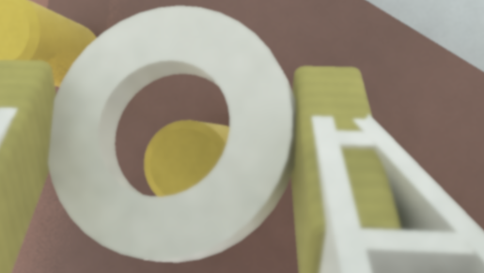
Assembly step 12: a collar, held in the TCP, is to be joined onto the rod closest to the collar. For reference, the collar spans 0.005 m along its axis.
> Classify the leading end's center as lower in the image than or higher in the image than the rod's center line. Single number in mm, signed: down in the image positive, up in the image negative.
-4

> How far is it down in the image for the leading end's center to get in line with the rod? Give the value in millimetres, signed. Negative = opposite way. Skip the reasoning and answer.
4

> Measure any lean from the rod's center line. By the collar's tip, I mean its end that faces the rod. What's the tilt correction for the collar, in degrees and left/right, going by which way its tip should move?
7° left

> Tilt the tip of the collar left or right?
Left

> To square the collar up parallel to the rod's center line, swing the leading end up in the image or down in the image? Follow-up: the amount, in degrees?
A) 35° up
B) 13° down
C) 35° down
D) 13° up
D

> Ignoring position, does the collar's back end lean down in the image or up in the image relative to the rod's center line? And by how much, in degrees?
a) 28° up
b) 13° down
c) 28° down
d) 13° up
d
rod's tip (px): (185, 164)
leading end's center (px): (175, 136)
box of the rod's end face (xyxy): [149, 128, 221, 201]
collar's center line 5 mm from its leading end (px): (162, 127)
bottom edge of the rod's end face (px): (185, 201)
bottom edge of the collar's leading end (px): (165, 261)
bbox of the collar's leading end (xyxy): [66, 22, 299, 262]
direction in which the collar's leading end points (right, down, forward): [0.33, 0.25, 0.91]
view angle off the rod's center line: 12°

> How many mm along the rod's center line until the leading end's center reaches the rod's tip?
Hard to tell from nearly end-on: roughly 0 to 8 mm. A look from the side would help.
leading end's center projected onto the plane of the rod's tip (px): (185, 136)
